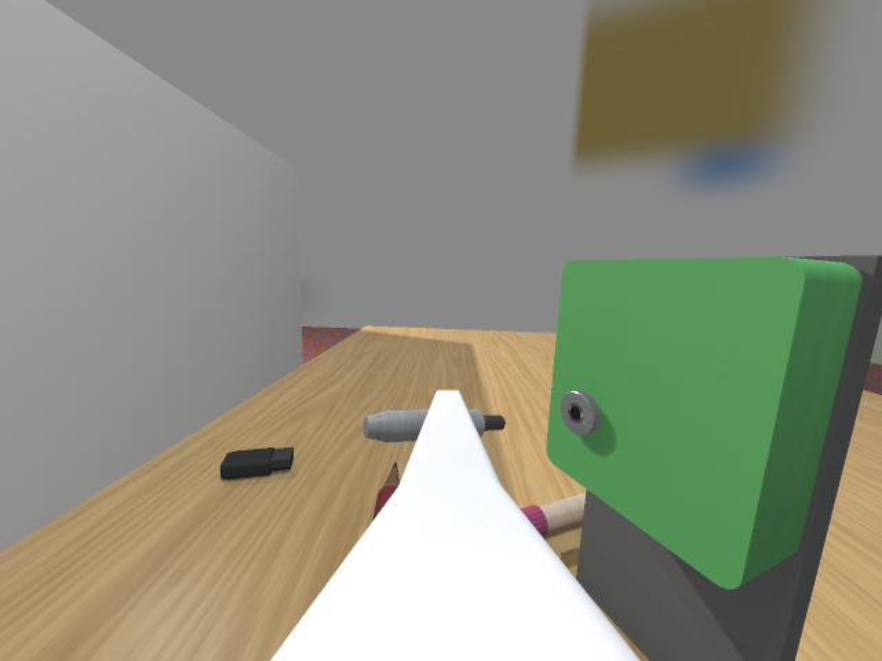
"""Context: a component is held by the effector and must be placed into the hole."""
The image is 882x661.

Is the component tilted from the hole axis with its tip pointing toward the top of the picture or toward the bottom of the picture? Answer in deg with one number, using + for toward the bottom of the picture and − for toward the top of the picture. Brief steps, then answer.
Tip at (502, 422)
50 mm back along its center line: (372, 426)
If it were straight, that would be at (371, 445)
The difference has a component of 17.9 px toward the top of the picture
At about 3.25 px/mm, that's 17.9 / 3.25 = 5.5 mm
Its rear end leans asin(5.5 / 50) = 6° that way, so its tip points toward the bottom of the picture
Answer: +6
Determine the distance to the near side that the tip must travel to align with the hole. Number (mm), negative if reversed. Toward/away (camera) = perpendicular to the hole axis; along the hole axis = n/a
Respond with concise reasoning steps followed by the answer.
Tip at (502, 422), hole at (575, 413)
Gap along the axis ≈ 33.9 mm
Pushed straight in, it lands at (570, 410)
Its miss has a component of 4.1 px to the far side
Scale that way ≈ 1.72 px/mm
Offset = 4.1 / 1.72 = 2.4 mm
Answer: +2.4
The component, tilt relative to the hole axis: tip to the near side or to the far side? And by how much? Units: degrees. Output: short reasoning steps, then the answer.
If it were straight, the component would be seen about 58° from end-on
It's seen about 55° from end-on
Its rear end leans 58 - 55 = 3° to the near side, so its tip points to the far side
Answer: Far side, 3°
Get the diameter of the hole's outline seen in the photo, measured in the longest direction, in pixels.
15 px
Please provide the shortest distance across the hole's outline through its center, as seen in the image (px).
10 px
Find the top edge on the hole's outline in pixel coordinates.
(573, 406)
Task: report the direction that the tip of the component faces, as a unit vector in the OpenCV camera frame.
[0.90, 0.09, 0.43]
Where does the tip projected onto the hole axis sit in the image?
(506, 425)
